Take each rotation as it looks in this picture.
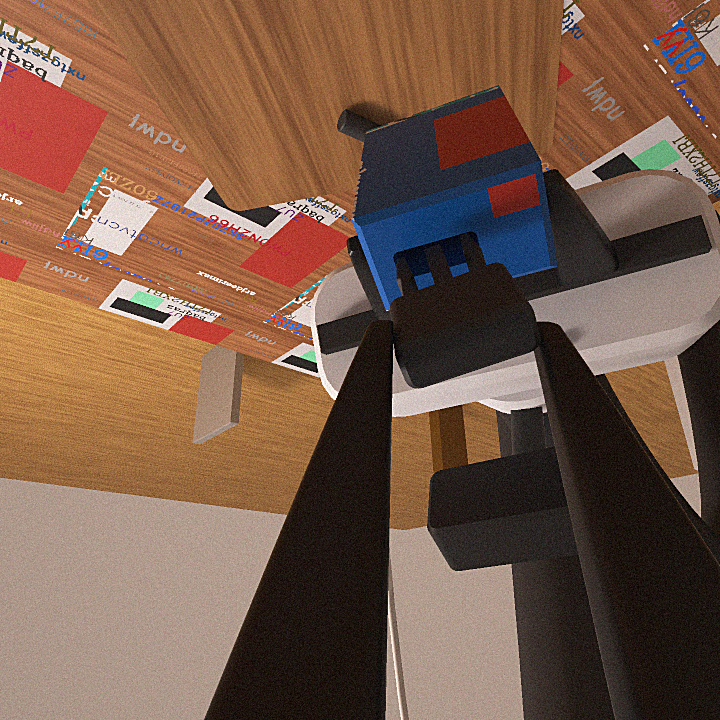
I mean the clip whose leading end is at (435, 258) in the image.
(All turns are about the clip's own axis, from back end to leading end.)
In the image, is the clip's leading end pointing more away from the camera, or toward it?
Away
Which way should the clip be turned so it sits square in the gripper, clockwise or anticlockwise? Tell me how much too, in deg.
Clockwise, 21°
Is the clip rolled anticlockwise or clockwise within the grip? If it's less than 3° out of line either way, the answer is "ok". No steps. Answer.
Anticlockwise
